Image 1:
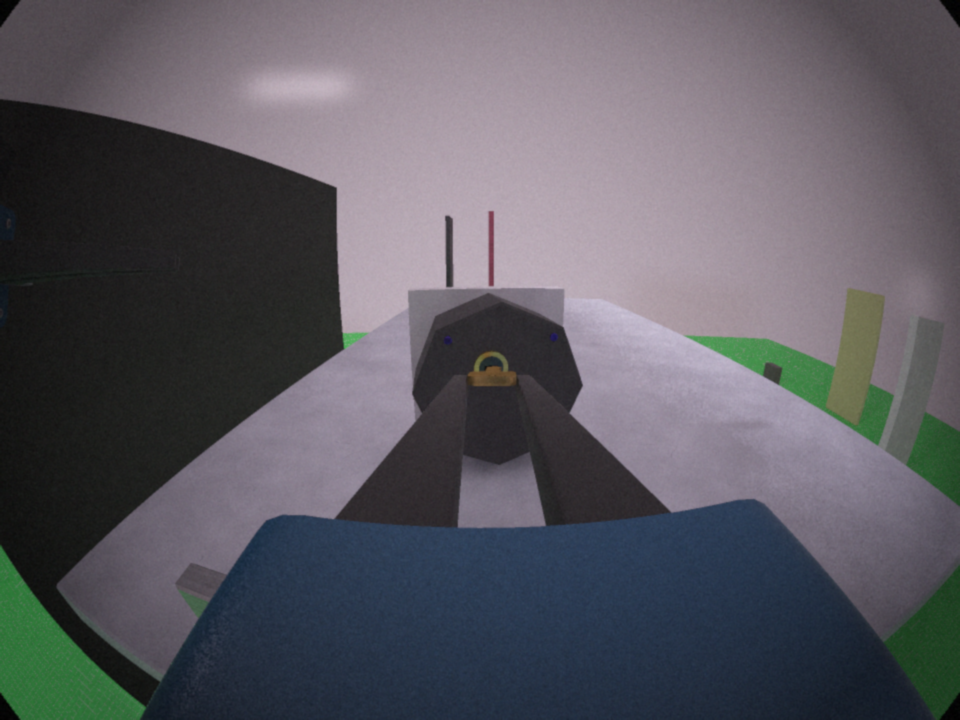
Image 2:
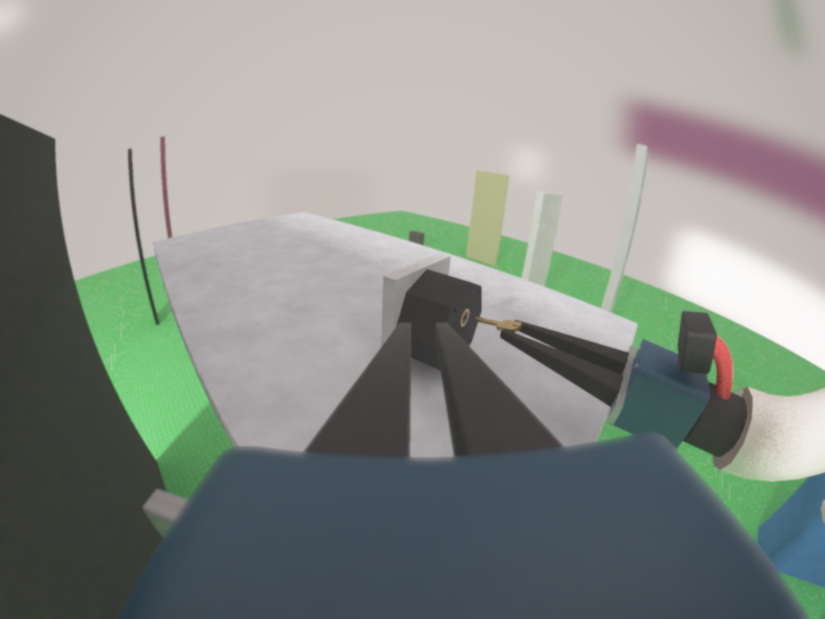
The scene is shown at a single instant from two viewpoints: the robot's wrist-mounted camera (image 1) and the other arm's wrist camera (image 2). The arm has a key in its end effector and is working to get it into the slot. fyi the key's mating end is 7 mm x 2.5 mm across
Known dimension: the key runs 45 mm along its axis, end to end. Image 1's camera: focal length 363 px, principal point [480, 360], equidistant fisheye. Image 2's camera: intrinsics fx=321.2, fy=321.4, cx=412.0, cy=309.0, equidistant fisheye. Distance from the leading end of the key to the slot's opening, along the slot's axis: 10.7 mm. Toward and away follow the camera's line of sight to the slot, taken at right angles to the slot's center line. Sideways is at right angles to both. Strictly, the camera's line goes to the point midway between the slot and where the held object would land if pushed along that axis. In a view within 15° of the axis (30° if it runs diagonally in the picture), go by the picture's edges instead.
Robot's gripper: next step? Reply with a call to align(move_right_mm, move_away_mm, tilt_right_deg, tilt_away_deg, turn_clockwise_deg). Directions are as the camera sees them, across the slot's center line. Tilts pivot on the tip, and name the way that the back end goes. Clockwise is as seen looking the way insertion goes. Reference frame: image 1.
align(-1.4, 2.5, 4, 16, 0)
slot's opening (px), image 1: [491, 368]
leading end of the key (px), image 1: [494, 369]
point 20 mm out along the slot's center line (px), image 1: [497, 381]
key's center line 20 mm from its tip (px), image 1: [493, 373]
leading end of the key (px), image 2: [475, 318]
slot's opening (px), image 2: [465, 317]
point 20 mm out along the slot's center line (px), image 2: [484, 324]
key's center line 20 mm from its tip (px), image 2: [493, 322]
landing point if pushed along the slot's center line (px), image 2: [465, 315]
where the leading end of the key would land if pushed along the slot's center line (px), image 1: [491, 362]

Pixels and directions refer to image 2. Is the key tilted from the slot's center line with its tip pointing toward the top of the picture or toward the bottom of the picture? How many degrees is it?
5° down
